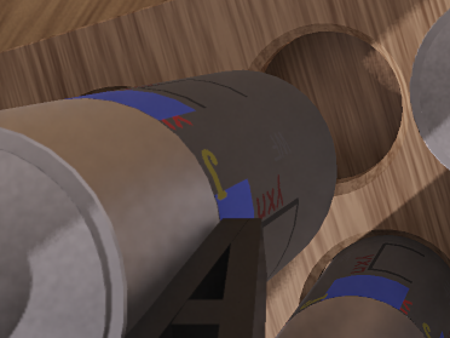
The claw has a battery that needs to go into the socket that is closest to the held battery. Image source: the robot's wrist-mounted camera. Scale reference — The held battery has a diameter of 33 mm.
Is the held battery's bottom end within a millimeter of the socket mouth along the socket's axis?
No
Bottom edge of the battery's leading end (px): [229, 280]
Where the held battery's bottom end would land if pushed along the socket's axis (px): [324, 109]
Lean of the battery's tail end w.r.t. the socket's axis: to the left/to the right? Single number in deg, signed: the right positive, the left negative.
0
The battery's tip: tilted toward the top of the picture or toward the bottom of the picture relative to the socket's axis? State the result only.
Down
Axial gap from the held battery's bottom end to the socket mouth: 45 mm
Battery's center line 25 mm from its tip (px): [154, 212]
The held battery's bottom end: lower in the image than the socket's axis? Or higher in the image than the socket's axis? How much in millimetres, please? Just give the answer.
0 mm
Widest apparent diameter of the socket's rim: 156 px
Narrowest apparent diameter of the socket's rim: 152 px
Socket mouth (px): [323, 109]
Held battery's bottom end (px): [235, 173]
